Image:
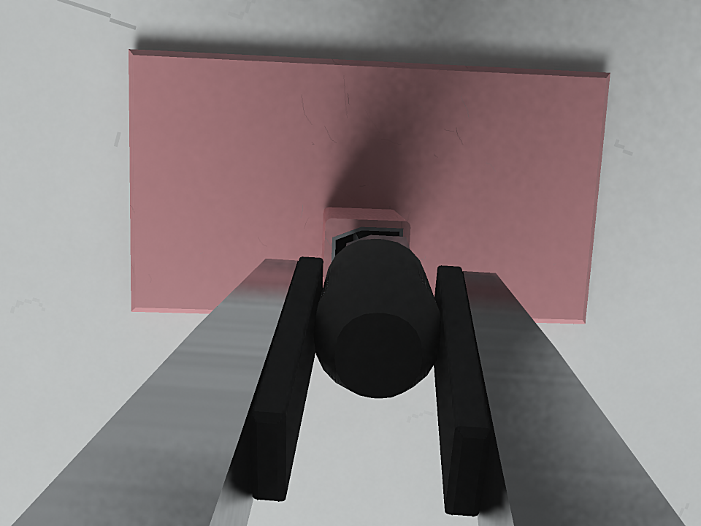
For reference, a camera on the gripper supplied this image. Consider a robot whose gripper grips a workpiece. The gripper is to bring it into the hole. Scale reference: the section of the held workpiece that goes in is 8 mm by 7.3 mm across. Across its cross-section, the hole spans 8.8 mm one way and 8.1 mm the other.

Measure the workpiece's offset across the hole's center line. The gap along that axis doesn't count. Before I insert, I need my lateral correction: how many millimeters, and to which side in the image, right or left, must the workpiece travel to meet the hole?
1 mm, left
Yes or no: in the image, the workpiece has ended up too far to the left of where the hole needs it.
No
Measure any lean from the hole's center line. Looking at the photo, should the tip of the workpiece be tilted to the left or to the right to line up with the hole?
To the left.
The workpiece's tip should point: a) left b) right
a
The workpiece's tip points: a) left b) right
b
